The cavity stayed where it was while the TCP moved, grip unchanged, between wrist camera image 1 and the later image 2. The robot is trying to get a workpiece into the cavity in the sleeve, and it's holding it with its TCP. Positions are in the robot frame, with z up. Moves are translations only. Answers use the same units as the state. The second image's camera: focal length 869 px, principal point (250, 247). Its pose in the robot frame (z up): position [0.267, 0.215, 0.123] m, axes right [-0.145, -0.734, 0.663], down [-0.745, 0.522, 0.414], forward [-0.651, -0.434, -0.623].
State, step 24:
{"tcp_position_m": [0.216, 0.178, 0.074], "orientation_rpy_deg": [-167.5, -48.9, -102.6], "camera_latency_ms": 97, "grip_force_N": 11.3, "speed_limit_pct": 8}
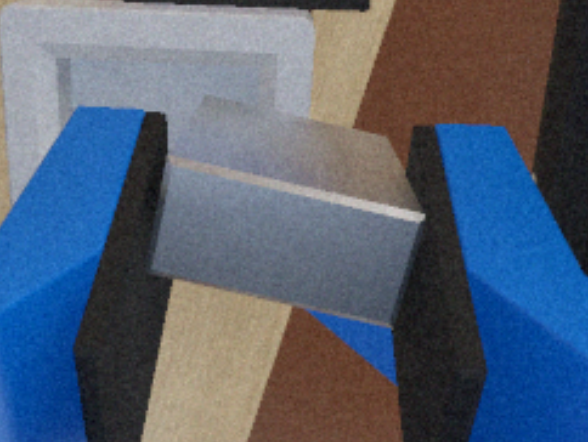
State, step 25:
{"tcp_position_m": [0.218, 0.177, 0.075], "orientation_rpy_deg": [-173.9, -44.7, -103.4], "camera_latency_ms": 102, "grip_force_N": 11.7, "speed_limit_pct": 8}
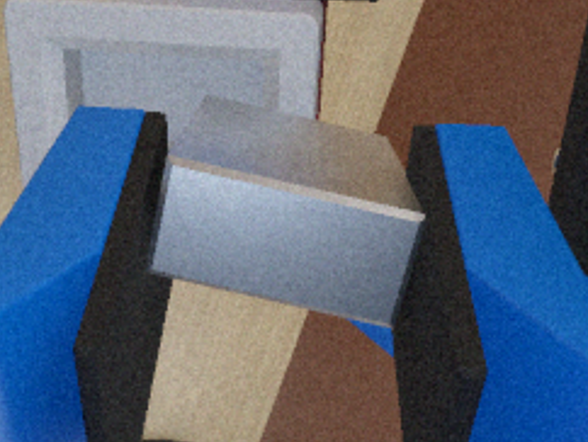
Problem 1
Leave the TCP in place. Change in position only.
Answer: [0.000, 0.000, 0.000]

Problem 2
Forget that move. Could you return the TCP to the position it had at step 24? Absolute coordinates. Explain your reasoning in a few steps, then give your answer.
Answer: Now at [0.218, 0.177, 0.075]
Move by [-0.002, 0.001, -0.001]
x: 0.218 - 0.002 = 0.216
y: 0.177 + 0.001 = 0.178
z: 0.075 - 0.001 = 0.074
So: [0.216, 0.178, 0.074]

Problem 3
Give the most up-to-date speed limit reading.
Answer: 8%
